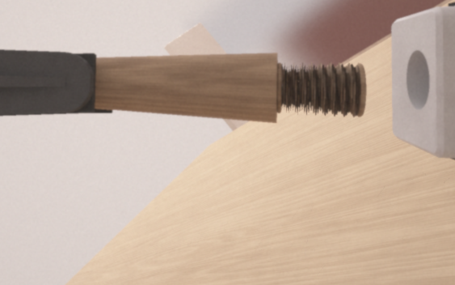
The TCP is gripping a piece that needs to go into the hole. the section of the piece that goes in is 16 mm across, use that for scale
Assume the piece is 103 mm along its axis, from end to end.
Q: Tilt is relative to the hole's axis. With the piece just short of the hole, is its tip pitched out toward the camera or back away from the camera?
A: Out toward the camera
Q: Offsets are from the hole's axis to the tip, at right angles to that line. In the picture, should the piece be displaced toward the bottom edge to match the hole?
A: No
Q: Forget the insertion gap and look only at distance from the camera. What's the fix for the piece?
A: Move it toward the camera.
